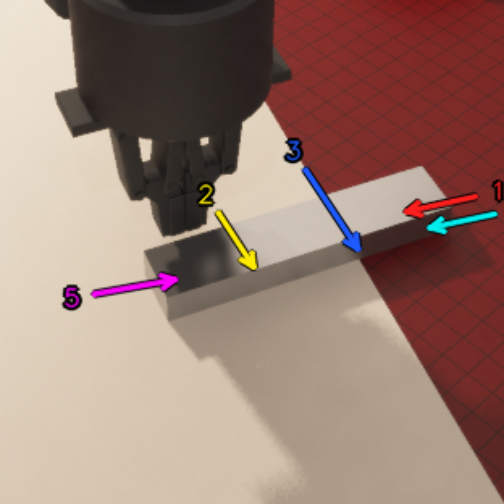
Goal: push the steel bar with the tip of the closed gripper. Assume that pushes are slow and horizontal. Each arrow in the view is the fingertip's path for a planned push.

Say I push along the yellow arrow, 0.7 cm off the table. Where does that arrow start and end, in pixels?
From (218, 212) to (253, 267)

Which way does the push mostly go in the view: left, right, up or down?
down

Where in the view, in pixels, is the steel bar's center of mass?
(301, 239)

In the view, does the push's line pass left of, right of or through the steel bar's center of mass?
Left of it

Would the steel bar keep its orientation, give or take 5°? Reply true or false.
false
